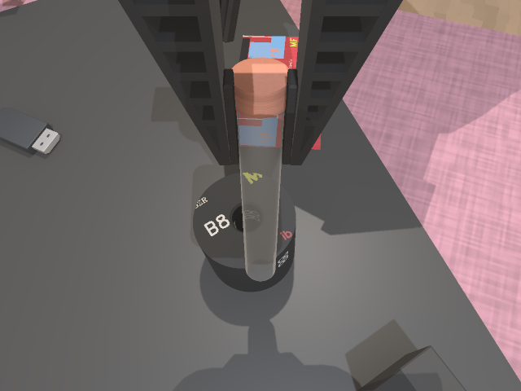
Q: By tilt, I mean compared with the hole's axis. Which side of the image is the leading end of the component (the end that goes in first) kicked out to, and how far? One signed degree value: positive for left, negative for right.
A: 6°
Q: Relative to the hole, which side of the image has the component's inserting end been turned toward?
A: Left
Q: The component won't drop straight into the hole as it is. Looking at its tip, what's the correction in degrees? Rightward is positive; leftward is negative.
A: +6°
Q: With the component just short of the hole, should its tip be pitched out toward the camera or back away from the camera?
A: Back away from the camera
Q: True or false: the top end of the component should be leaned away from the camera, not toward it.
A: False
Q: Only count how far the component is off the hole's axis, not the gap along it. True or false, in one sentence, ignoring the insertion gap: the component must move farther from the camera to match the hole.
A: True, it must move farther from the camera.
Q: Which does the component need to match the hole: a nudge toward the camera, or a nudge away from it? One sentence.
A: It needs a nudge away from the camera.
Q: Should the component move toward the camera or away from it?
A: away
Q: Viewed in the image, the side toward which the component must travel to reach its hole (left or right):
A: Left
